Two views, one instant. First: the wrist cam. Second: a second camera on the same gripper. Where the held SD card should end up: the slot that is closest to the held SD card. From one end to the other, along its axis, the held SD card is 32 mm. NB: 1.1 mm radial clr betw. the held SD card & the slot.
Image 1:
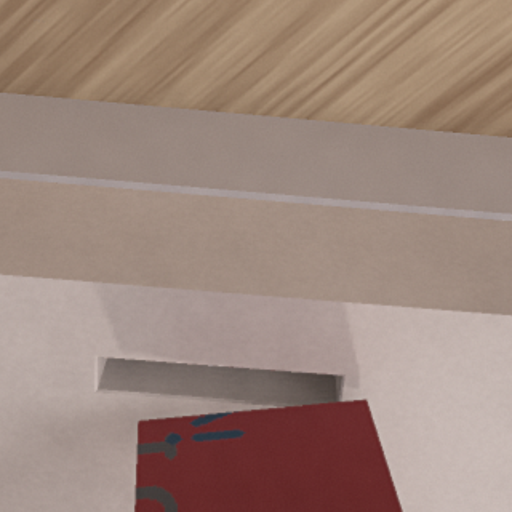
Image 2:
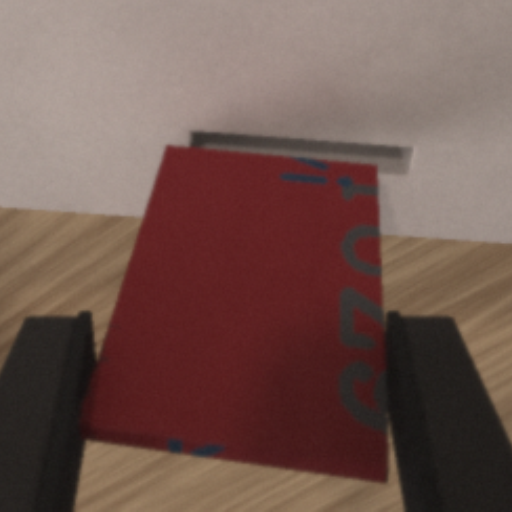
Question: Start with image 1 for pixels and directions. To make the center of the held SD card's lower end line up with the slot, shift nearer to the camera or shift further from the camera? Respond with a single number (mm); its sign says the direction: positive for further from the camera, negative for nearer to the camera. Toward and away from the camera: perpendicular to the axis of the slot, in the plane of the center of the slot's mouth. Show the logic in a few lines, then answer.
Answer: Image 1: leading end at (254,416), slot at (219,383)
Image 2: leading end at (270,160), slot at (301,154)
Let g be the gap along the axis, d the offset away from image 1's camera, and s the offset to the right in image 1
s ≈ 4.0 mm
In image 1 it looks 2.9 mm out along the axis: 0.64 g + 0.77 d - 0.03 s = 2.9
In image 2 it looks 0.3 mm out along the axis: 0.68 g - 0.72 d - 0.15 s = 0.3
Solving: g = 2.9 mm, d = 1.5 mm
Answer: -1.5

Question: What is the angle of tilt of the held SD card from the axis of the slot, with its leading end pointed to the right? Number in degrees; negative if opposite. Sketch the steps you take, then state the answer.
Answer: Leading end at (254,416)
10 mm back along its center line: (264,490)
If it were straight, that would be at (250,490)
The difference has a component of 14.2 px to the right
At about 10.59 px/mm, that's 14.2 / 10.59 = 1.3 mm
Its back end leans asin(1.3 / 10) = 7° that way, so its leading end points to the left
Answer: -7

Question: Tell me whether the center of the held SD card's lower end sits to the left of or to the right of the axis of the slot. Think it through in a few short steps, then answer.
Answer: Leading end at (254,416), slot at (219,383)
Gap along the axis ≈ 2.9 mm
Pushed straight in, it lands at (255,397)
Its miss has a component of 37.0 px to the right
Scale that way ≈ 9.27 px/mm
Offset = 37.0 / 9.27 = 4.0 mm
Answer: Right

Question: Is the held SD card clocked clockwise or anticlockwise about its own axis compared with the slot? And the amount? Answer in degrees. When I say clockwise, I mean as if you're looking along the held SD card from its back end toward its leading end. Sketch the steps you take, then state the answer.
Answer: Across its leading end, its midline runs from (138,427) to (366,405)
Matched to the slot, that would run from (138,418) to (365,413)
So it's rolled about 5° anticlockwise
Answer: Anticlockwise, 5 degrees
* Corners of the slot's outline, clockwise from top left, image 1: (97,358), (342,377), (337,409), (96,390)
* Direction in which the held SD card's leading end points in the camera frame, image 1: [-0.13, -0.39, 0.91]
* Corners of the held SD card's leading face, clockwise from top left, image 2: (166,143), (377,163), (376,178), (167,157)
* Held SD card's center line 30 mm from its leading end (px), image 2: (233,427)
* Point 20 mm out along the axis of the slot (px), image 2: (317,305)
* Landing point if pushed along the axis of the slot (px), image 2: (269,142)
